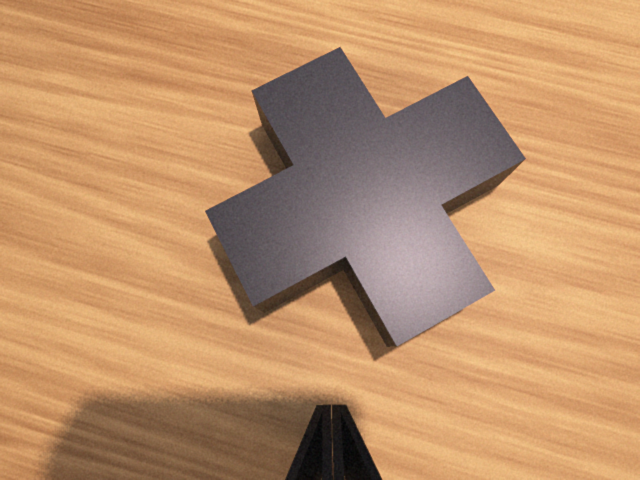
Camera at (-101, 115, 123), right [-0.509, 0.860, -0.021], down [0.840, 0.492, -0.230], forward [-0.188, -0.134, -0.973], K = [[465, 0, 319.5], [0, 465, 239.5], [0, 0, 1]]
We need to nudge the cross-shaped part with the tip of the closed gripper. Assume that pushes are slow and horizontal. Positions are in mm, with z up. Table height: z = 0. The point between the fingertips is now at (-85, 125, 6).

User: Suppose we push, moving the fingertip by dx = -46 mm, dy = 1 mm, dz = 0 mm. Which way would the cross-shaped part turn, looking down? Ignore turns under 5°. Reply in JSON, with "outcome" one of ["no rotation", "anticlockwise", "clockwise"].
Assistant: {"outcome": "anticlockwise"}
